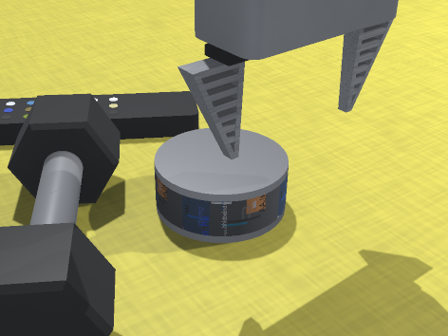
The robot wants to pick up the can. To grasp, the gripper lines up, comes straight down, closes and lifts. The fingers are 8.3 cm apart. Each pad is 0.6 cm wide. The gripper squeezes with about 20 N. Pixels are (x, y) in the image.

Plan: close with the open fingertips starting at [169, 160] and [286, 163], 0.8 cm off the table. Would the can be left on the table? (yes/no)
yes
